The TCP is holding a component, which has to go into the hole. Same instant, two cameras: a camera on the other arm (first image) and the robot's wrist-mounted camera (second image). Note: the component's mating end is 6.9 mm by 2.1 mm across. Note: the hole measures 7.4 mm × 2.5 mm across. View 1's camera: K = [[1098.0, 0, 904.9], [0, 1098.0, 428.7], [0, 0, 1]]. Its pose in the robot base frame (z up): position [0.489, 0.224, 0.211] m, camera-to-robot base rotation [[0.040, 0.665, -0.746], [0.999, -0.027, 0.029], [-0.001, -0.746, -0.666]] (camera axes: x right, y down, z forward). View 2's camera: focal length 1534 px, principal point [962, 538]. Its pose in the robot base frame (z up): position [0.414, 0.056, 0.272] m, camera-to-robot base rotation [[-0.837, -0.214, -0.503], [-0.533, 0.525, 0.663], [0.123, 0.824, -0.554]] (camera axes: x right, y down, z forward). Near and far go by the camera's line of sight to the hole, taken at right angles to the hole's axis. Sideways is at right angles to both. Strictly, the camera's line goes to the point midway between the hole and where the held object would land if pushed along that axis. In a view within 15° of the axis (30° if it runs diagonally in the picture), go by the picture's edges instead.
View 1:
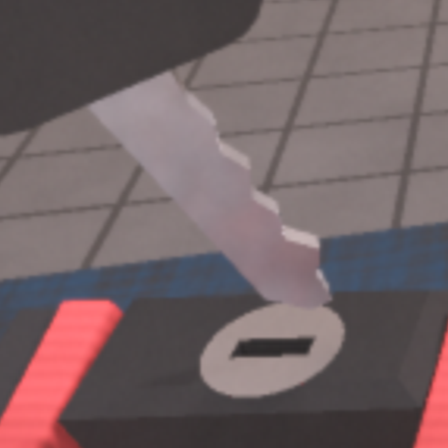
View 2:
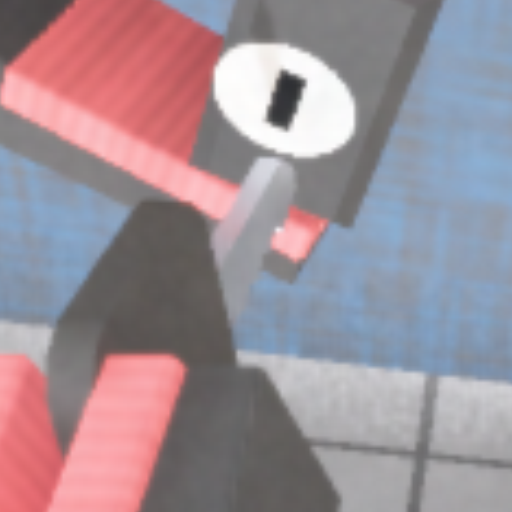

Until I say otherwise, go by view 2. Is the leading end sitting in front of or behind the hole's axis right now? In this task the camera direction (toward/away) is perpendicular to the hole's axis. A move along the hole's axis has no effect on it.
behind
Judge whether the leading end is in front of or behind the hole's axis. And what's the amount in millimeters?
5.4 mm behind
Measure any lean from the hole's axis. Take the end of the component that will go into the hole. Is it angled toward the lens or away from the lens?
Away from the lens
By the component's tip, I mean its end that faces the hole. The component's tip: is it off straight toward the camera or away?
Away, by 10°.
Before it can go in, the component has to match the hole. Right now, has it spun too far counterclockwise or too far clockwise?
counterclockwise
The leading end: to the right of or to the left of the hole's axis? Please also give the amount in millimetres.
2.3 mm right
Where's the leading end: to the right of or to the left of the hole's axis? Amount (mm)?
2.3 mm right
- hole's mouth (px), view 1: [273, 347]
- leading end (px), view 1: [320, 298]
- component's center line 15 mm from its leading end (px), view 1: [212, 174]
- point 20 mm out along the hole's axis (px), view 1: [166, 173]
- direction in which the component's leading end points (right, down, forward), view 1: [0.18, 0.60, 0.78]
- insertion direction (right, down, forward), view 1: [0.01, 0.66, 0.75]
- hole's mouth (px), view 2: [285, 100]
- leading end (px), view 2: [284, 175]
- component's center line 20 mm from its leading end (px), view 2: [224, 284]
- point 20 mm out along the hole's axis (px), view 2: [230, 237]
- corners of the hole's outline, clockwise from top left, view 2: [280, 67], [308, 78], [289, 133], [262, 122]
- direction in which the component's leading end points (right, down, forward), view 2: [-0.07, -0.66, 0.75]
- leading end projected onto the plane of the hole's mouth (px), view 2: [294, 149]
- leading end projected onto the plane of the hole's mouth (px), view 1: [337, 330]
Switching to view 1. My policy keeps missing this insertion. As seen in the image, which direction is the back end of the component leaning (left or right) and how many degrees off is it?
Left, 10 degrees
